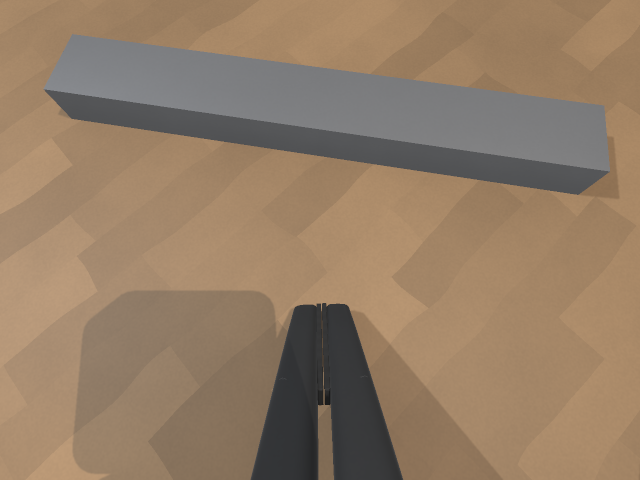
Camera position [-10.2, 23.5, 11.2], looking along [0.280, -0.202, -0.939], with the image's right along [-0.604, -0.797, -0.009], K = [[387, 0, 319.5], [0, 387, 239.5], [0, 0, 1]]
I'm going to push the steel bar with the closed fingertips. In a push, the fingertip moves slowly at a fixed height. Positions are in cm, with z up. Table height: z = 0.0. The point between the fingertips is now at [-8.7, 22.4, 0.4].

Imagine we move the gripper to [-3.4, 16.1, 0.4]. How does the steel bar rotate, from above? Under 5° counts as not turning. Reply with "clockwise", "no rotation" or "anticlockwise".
anticlockwise

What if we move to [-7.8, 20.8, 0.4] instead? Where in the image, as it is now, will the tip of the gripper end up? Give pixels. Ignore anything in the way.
[347, 253]
